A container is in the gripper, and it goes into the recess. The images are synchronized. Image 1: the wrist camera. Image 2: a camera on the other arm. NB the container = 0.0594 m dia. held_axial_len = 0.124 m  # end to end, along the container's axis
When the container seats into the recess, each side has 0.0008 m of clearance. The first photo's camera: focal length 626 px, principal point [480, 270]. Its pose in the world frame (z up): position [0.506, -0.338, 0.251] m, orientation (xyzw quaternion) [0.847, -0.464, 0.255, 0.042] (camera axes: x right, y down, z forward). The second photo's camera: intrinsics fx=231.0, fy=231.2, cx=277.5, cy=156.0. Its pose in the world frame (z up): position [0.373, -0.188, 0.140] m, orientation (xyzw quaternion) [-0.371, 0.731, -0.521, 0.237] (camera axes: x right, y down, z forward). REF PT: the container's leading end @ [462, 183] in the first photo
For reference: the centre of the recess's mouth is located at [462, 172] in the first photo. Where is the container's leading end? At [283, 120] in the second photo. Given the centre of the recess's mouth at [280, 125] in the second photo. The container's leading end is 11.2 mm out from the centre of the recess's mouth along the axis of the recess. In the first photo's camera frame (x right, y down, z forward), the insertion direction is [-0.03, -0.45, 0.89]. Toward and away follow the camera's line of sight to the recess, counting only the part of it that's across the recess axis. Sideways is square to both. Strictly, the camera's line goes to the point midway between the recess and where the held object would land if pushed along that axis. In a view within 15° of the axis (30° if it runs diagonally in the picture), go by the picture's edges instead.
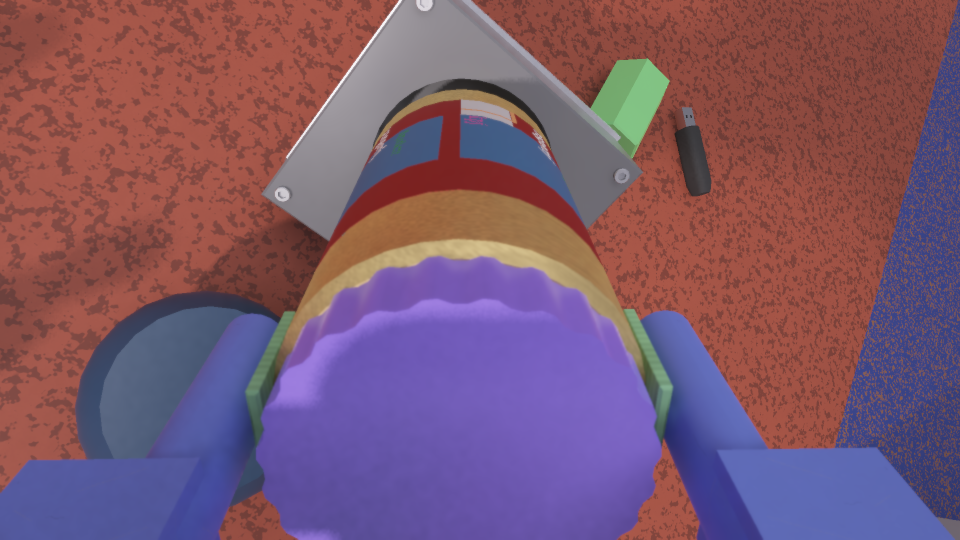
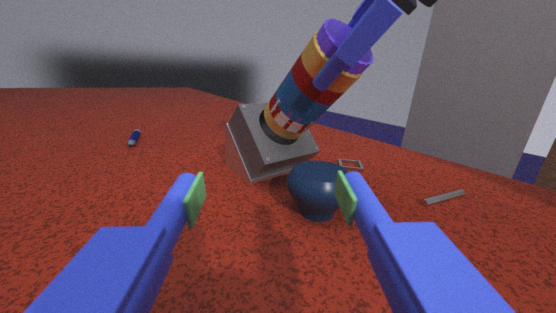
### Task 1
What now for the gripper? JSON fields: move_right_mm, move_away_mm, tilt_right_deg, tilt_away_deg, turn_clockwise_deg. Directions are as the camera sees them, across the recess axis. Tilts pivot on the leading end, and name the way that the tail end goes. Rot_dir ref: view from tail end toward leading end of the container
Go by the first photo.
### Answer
{"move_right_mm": 0.0, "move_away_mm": 0.0, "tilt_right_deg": 0, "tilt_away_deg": 0, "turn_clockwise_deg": 0}
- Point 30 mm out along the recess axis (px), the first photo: [462, 204]
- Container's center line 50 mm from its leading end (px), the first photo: [461, 250]
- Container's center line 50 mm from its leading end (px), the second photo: [304, 95]
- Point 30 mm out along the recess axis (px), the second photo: [291, 111]
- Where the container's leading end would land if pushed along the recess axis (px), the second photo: [280, 125]
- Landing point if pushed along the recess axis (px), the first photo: [462, 172]
